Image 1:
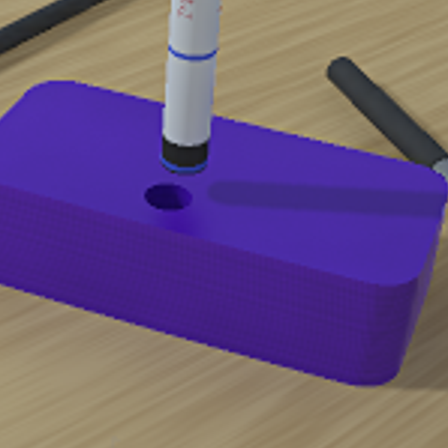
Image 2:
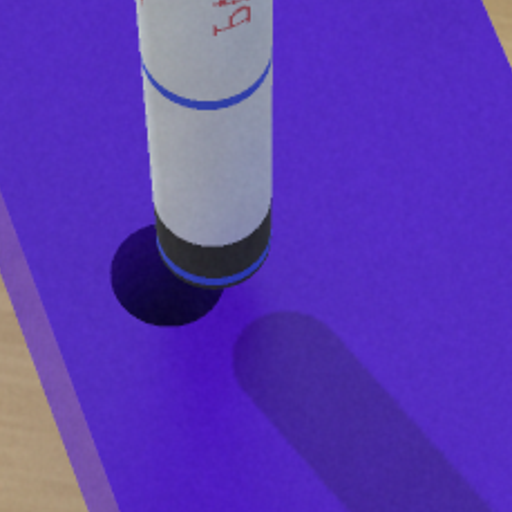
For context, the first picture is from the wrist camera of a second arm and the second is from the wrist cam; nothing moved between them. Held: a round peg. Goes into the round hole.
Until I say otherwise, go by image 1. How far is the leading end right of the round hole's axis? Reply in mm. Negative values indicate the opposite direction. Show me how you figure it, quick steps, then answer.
Leading end at (184, 161), round hole at (168, 196)
Gap along the axis ≈ 6.6 mm
Pushed straight in, it lands at (181, 190)
Its miss has a component of 12.7 px right
Scale that way ≈ 5.17 px/mm
Offset = 12.7 / 5.17 = 2.5 mm
Final answer: 2.5
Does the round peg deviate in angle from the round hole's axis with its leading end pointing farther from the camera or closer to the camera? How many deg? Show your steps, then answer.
Leading end at (184, 161)
30 mm back along its center line: (194, 25)
If it were straight, that would be at (196, 23)
The difference has a component of 1.9 px closer to the camera
At about 2.47 px/mm, that's 1.9 / 2.47 = 0.8 mm
Its rear end leans asin(0.8 / 30) = 2° that way, so its leading end points farther from the camera
Final answer: farther, 2 degrees
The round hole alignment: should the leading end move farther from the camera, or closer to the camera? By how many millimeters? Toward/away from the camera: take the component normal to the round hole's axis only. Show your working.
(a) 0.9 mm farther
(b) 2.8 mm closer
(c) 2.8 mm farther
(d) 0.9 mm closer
Image 1: leading end at (184, 161), round hole at (168, 196)
Image 2: leading end at (214, 237), round hole at (168, 274)
Let g be the gap along the axis, d the offset away from image 1's camera, and s the offset to the right in image 1
s ≈ 2.4 mm
In image 1 it looks 7.0 mm out along the axis: 0.83 g + 0.56 d = 7.0
In image 2 it looks 3.7 mm across the axis (right is positive): 0.82 d + 0.58 s = 3.7
Solving: g = 6.5 mm, d = 2.8 mm
Final answer: b
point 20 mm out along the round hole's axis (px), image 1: (175, 108)
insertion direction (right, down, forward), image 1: [-0.04, 0.88, 0.47]
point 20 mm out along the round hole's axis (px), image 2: (164, 138)
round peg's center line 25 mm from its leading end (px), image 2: (206, 52)
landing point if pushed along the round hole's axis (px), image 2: (213, 278)
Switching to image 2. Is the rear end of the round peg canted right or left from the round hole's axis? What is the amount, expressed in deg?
left, 1 degree
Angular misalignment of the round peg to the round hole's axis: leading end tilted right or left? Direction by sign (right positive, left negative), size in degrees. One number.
1
